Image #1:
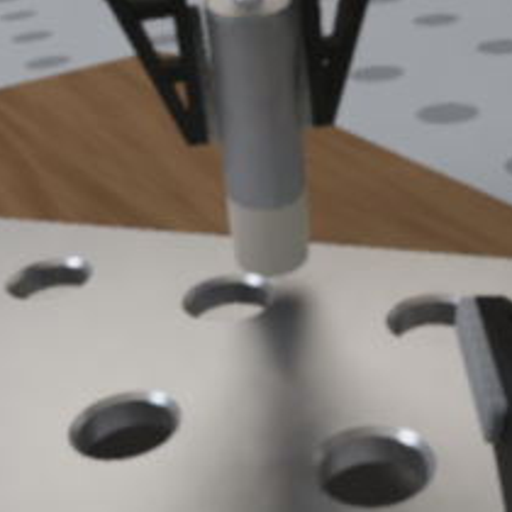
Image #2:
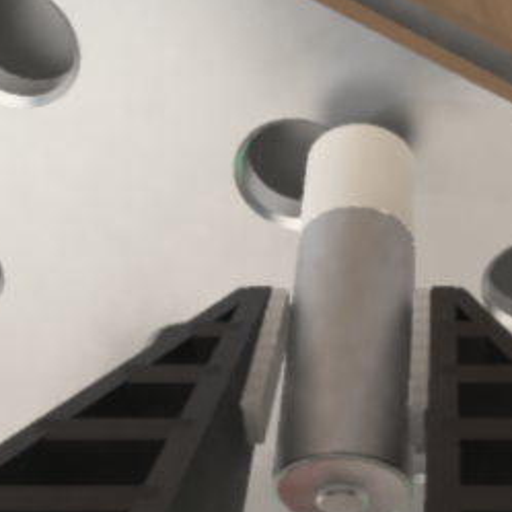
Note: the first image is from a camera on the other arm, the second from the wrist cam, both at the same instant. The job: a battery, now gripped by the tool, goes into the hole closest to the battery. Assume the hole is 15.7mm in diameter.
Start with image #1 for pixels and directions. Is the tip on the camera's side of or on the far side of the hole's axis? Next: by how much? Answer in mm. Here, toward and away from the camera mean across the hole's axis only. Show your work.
Image #1: tip at [271, 255], hole at [228, 297]
Image #2: tip at [362, 165], hole at [297, 176]
Let g be the gap along the axis, d the offset away from image #1's camera, and s the offset to the right in image #1
s ≈ 9.3 mm
In image #1 it looks 6.7 mm out along the axis: 0.87 g + 0.49 d - 0.01 s = 6.7
In image #2 it looks -3.3 mm out along the axis: 0.52 g - 0.83 d - 0.19 s = -3.3
Solving: g = 5.0 mm, d = 5.0 mm
Answer: Far side, 5.0 mm
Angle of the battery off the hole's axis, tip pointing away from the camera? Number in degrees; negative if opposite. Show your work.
If it were straight, the battery would be seen about 63° from end-on
It's seen about 52° from end-on
Its rear end leans 63 - 52 = 11° towards the camera, so its tip points away from the camera
Answer: 11
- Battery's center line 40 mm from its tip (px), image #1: [254, 59]
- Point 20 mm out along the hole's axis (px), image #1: [213, 199]
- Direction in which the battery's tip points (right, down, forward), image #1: [0.06, 0.74, 0.67]
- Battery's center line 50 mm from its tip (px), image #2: [342, 494]
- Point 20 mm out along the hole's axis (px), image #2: [279, 258]
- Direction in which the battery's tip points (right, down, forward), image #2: [-0.01, -0.76, 0.65]
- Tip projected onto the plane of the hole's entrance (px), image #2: [364, 146]
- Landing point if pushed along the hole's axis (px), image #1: [274, 278]
